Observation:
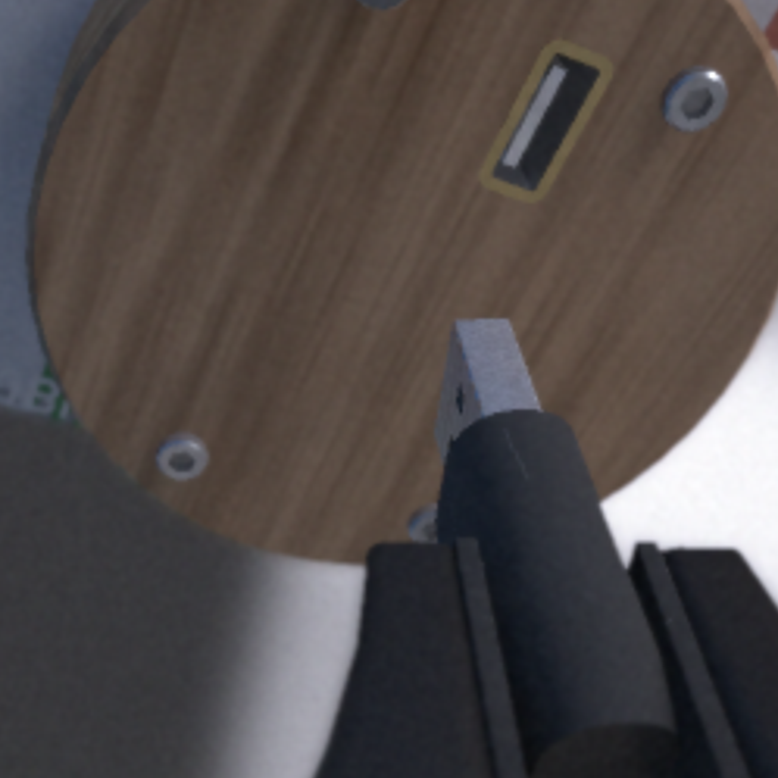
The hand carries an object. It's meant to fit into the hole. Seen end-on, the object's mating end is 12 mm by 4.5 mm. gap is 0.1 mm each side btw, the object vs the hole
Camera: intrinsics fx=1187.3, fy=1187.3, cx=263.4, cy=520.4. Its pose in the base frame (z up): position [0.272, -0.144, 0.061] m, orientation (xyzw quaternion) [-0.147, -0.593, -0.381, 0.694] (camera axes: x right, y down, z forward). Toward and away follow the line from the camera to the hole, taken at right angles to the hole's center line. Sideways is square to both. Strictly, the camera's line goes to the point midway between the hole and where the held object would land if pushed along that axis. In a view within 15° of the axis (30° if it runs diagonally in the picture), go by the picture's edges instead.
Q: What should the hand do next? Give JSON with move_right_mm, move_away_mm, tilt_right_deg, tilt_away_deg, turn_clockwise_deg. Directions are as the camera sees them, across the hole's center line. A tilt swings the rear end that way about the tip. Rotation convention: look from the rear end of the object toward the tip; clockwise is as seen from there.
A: {"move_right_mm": 13.6, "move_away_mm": -5.3, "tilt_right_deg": 0, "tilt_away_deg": -7, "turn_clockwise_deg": 20}

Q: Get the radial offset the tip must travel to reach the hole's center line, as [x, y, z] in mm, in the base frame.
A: [-1.1, -13.5, 5.3]

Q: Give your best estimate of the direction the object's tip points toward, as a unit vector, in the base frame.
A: [-1.00, 0.00, -0.08]

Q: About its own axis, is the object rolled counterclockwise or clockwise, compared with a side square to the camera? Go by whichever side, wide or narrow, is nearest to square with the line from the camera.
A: clockwise

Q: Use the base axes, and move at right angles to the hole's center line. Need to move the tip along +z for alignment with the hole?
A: yes

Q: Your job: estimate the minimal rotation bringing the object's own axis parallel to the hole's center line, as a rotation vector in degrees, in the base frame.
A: [0, 5, -5]

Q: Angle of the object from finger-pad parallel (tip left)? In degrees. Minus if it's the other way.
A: 5
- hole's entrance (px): (544, 124)
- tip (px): (469, 377)
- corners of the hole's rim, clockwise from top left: (555, 51), (602, 70), (534, 192), (489, 176)
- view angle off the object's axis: 42 degrees
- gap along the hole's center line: 24.8 mm
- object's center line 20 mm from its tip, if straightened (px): (518, 540)
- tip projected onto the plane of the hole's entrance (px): (427, 235)
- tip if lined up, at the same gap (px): (614, 254)
